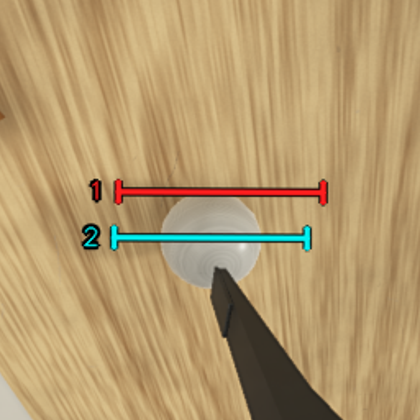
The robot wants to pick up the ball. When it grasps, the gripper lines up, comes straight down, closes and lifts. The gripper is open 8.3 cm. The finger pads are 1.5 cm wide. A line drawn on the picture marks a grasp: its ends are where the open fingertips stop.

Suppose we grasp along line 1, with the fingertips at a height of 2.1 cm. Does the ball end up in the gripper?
No.
